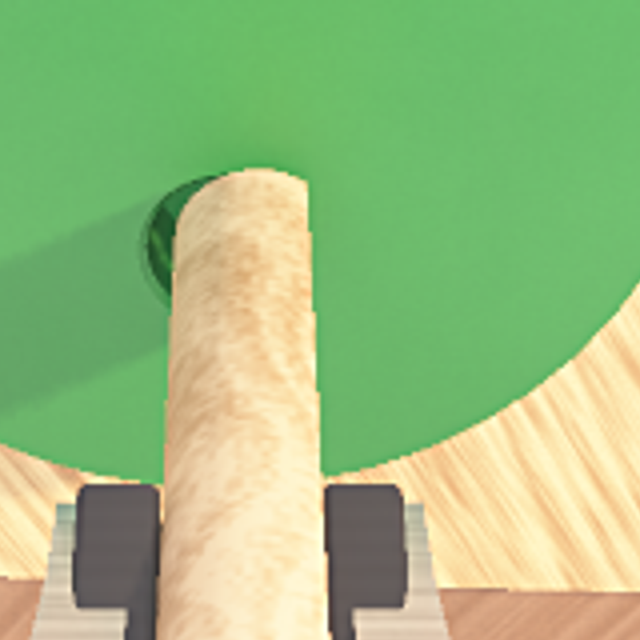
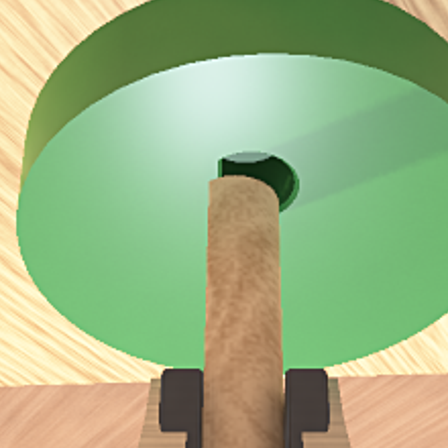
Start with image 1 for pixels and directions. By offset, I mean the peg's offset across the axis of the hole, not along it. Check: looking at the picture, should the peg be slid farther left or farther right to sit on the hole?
Farther left
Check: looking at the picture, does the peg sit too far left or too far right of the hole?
Too far right
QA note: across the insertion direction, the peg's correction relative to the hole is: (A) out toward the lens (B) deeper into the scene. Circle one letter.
B
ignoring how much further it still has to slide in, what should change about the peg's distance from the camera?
make it farther
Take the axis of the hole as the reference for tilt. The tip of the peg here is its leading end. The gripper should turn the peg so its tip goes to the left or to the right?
So the tip goes to the right.
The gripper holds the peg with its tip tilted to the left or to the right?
The tip is tilted to the left.
